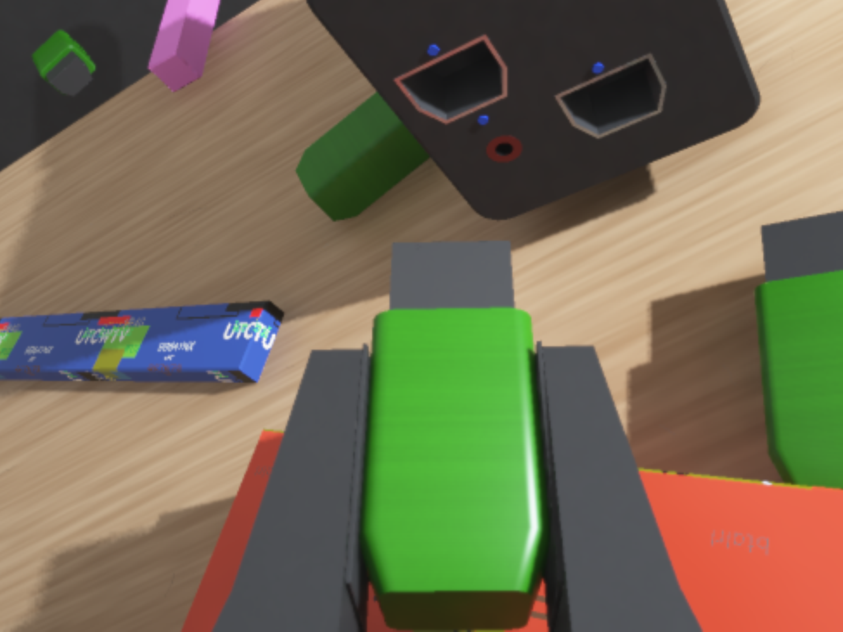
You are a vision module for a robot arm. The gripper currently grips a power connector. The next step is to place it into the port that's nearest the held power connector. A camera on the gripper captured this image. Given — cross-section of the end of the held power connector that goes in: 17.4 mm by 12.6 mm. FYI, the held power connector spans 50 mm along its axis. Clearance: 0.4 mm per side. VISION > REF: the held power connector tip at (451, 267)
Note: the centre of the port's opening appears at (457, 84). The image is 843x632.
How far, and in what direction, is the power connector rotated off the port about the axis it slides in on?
28.1 degrees clockwise
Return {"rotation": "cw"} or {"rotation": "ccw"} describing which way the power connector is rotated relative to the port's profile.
{"rotation": "cw"}
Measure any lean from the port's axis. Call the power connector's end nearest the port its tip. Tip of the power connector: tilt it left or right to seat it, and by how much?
Left by 2.1°
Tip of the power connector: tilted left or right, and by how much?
Right by 2.1°
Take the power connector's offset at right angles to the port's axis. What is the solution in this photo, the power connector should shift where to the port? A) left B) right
B
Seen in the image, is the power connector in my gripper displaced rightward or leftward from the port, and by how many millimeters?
Leftward, 3.2 mm
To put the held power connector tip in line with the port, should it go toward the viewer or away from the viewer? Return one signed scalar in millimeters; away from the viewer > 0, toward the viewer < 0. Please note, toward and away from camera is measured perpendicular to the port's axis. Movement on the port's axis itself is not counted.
2.1
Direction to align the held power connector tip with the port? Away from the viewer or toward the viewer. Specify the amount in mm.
away, 2.1 mm
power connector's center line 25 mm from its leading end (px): (453, 413)
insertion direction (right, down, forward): [-0.03, -0.74, 0.68]
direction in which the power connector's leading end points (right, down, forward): [0.01, -0.74, 0.68]
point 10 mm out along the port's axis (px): (460, 118)
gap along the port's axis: 46.7 mm
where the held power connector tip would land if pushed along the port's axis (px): (440, 76)
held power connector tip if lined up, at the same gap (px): (473, 274)
